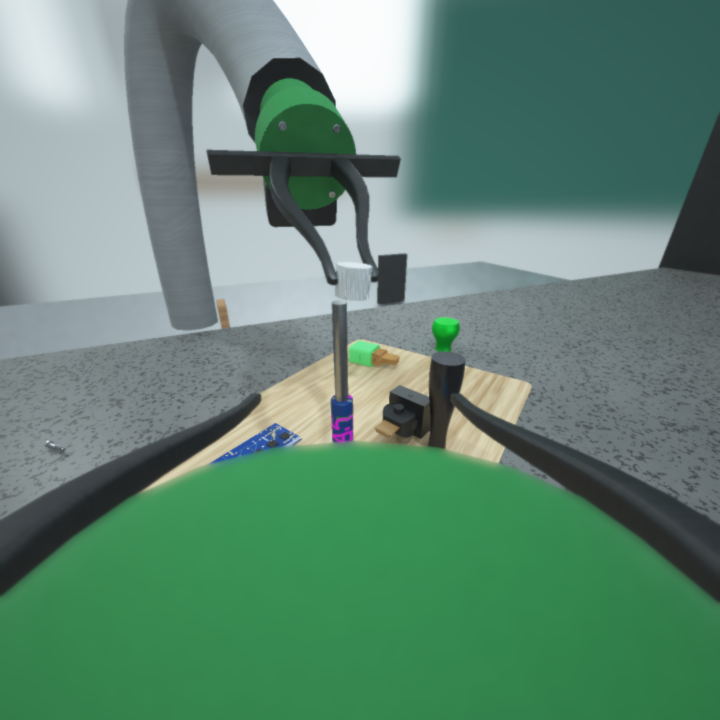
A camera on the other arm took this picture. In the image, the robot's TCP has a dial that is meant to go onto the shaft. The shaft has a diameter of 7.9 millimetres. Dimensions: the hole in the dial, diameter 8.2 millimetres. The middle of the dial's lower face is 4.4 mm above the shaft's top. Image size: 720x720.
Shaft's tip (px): (339, 302)
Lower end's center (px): (351, 296)
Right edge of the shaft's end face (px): (346, 302)
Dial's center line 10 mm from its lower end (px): (353, 275)
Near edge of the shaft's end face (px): (339, 304)
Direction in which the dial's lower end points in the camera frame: [-0.09, 0.90, 0.42]
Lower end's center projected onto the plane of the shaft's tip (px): (351, 305)
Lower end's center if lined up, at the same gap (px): (338, 293)
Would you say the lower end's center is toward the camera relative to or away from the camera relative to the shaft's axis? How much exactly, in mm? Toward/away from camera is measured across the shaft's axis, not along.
Toward, 5.5 mm
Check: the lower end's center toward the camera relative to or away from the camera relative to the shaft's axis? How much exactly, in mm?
Toward, 5.5 mm
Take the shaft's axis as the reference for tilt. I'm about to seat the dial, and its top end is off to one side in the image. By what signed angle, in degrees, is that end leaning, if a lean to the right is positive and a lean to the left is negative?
5°
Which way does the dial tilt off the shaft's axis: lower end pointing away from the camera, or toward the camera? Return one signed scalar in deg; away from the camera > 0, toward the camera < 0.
-1
